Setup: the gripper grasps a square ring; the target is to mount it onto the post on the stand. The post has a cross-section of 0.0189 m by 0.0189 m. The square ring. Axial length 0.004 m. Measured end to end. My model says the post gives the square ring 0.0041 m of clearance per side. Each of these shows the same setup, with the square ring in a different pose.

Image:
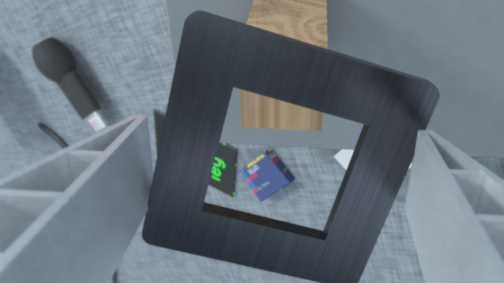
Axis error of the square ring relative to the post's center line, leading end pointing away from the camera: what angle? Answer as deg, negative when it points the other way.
+13

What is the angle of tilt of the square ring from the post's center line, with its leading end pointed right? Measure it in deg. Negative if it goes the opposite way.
-4

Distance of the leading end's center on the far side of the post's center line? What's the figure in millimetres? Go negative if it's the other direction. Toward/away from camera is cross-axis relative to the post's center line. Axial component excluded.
+8

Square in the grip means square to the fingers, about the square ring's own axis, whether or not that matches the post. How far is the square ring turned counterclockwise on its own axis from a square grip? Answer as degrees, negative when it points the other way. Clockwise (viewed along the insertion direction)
-15
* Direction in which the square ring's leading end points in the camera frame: [-0.05, -0.45, 0.89]
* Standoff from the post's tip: 16 mm

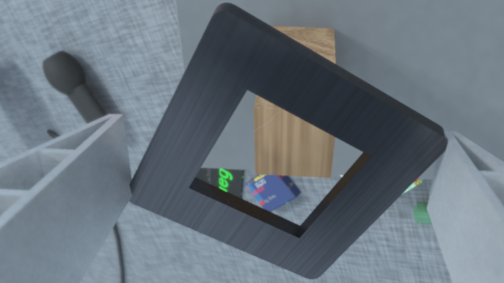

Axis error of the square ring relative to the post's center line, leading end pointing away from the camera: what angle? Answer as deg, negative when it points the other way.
0

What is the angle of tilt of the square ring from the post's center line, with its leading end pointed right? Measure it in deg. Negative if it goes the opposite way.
0

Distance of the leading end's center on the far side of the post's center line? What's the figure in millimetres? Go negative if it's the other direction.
-6

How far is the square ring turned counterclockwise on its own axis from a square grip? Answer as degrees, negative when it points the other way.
-29
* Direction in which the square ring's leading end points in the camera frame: [0.05, -0.65, 0.76]
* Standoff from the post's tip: 14 mm

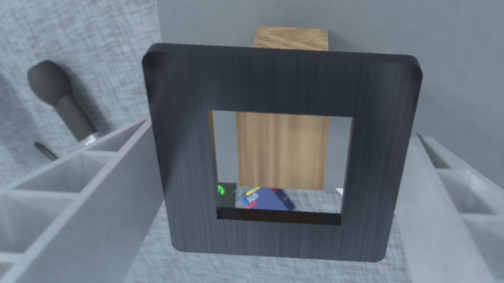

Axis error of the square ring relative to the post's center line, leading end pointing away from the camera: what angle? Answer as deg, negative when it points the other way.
0

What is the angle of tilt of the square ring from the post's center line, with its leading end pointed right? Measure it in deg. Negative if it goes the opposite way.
0

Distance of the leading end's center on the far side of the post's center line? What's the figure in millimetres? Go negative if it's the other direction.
0

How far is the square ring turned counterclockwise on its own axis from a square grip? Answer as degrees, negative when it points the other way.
0
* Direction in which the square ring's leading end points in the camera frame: [0.04, -0.63, 0.78]
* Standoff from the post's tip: 3 mm

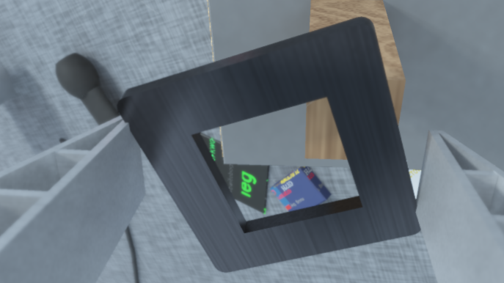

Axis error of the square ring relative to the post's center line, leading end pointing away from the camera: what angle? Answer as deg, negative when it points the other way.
0

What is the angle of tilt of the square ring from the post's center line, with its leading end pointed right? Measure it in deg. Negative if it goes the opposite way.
0

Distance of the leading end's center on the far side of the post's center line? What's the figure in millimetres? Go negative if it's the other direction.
+7

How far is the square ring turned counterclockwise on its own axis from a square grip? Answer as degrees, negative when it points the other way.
+20
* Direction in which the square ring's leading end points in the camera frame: [0.04, -0.63, 0.78]
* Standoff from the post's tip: 4 mm

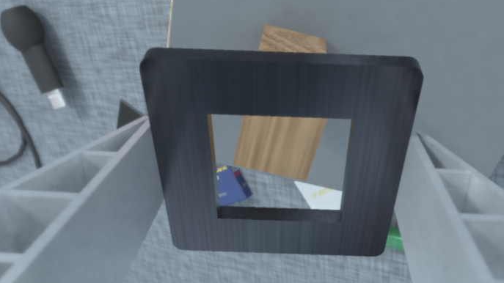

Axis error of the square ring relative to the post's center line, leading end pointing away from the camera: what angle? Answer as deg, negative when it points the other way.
-3

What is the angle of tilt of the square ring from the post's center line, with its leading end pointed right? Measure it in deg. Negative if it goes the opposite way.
-2

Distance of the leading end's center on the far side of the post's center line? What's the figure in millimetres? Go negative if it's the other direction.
-6

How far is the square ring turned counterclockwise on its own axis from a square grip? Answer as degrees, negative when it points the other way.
0
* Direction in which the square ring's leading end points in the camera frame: [0.02, -0.67, 0.74]
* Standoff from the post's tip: 16 mm

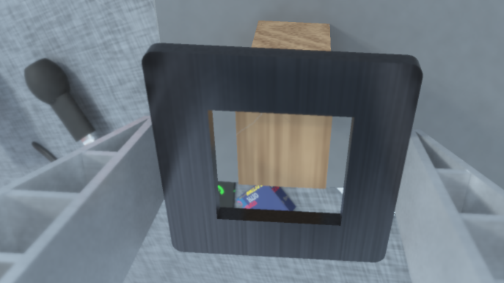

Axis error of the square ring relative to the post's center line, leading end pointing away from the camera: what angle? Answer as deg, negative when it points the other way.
0

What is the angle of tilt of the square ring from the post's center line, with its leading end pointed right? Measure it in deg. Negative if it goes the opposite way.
0

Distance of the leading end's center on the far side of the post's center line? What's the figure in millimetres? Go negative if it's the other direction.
+3

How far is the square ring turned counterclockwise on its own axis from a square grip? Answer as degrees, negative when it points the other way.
0
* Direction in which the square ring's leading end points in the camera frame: [0.04, -0.63, 0.78]
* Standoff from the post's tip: 0 mm

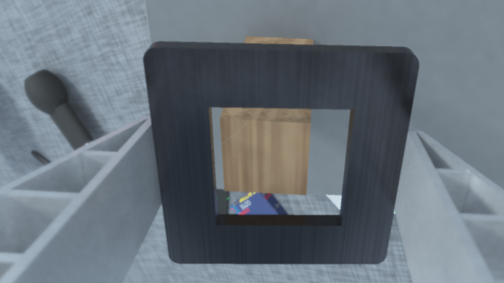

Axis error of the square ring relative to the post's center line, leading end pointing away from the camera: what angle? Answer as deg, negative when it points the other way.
+6

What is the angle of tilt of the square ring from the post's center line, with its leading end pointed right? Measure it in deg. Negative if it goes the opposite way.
-4

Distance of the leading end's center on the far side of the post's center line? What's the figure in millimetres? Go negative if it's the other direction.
-3

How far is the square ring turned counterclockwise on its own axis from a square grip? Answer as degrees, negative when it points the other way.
0
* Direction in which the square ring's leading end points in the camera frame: [-0.03, -0.54, 0.84]
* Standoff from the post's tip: 5 mm
